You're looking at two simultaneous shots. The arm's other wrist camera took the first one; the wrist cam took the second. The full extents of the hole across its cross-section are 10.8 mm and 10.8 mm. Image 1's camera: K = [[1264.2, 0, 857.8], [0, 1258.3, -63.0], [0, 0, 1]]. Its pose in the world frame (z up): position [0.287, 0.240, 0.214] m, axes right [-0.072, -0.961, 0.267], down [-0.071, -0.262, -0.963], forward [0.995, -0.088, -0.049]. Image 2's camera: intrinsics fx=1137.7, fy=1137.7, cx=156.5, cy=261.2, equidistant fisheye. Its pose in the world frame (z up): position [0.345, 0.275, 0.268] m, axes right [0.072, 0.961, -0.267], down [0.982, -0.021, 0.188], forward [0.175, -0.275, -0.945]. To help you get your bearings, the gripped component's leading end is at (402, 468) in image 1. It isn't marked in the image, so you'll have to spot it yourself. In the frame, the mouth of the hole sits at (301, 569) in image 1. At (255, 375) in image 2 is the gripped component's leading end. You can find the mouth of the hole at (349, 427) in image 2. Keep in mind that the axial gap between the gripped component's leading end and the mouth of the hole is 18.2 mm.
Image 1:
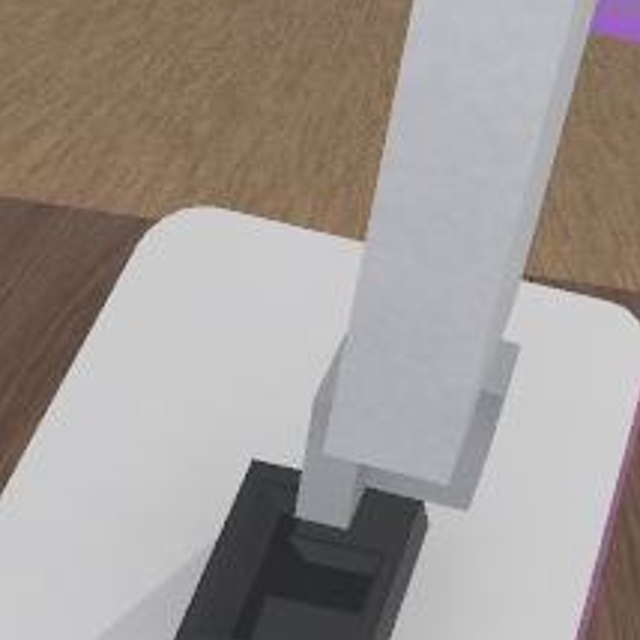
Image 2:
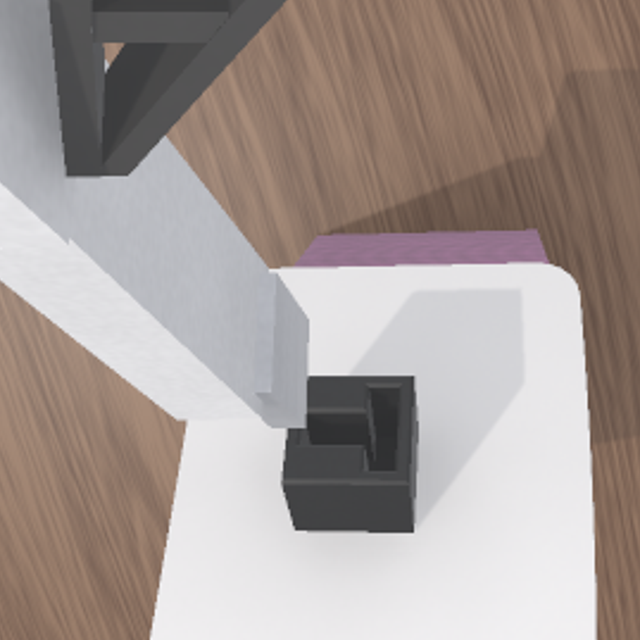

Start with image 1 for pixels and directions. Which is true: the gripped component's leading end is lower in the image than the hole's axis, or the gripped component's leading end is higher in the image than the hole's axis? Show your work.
Tip at (402, 468), hole at (301, 569)
Gap along the axis ≈ 18.2 mm
Pushed straight in, it lands at (415, 520)
Its miss has a component of 54.5 px toward the top of the picture
Scale that way ≈ 13.94 px/mm
Offset = 54.5 / 13.94 = 3.9 mm
Final answer: Higher
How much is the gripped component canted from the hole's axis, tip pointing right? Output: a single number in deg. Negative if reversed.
-7
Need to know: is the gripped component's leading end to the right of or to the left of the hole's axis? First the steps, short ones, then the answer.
Tip at (402, 468), hole at (301, 569)
Gap along the axis ≈ 18.2 mm
Pushed straight in, it lands at (415, 520)
Its miss has a component of 103.1 px right
Scale that way ≈ 13.12 px/mm
Offset = 103.1 / 13.12 = 7.9 mm
Final answer: Right
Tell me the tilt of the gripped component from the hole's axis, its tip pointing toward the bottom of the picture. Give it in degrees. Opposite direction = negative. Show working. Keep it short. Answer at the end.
Tip at (402, 468)
30 mm back along its center line: (470, 186)
If it were straight, that would be at (368, 331)
The difference has a component of 165.7 px toward the top of the picture
At about 18.05 px/mm, that's 165.7 / 18.05 = 9.2 mm
Its back end leans asin(9.2 / 30) = 18° that way, so its tip points toward the bottom of the picture
Final answer: 18
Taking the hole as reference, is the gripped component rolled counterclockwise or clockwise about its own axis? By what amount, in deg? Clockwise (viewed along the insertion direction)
0°
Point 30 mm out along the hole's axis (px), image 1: (240, 484)
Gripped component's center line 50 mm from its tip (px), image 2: (37, 154)
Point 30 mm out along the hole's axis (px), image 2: (317, 255)
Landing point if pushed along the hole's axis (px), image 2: (281, 466)
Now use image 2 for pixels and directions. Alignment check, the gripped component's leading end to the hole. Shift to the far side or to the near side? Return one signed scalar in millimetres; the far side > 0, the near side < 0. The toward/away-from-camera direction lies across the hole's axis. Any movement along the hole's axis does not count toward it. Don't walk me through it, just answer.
3.0
